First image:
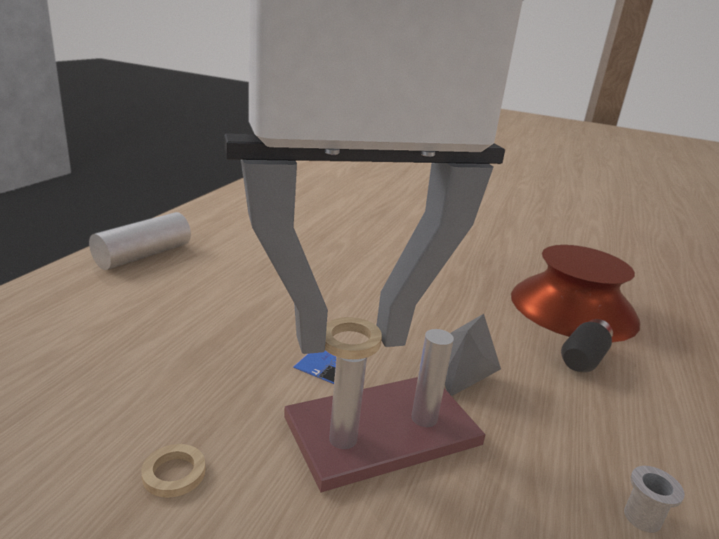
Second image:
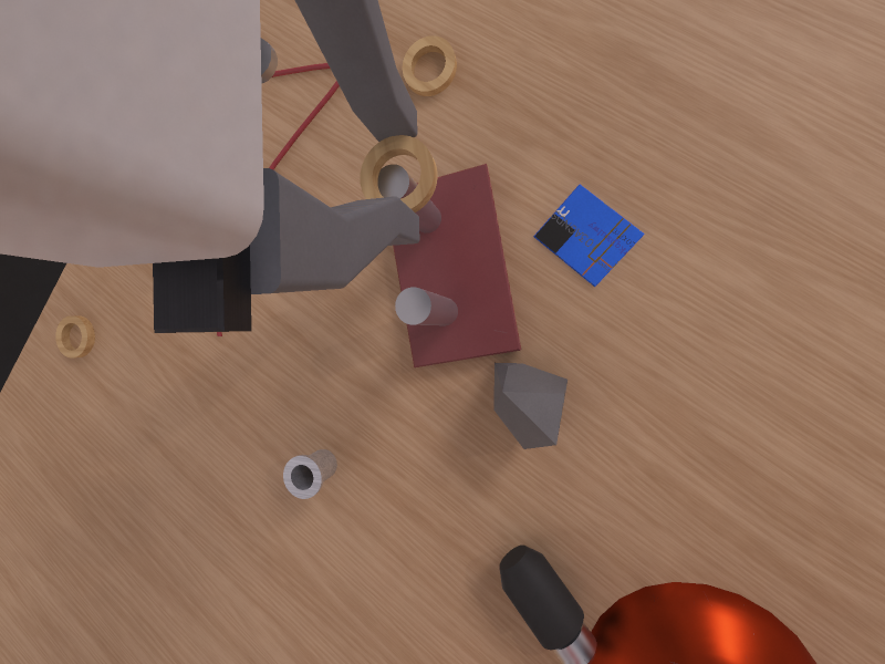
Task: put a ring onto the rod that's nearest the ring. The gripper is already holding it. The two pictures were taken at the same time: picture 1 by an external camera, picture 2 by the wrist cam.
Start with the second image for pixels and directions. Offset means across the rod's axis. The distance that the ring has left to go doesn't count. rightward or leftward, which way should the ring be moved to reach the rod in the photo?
leftward
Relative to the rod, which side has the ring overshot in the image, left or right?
Right
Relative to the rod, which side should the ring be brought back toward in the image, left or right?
Left
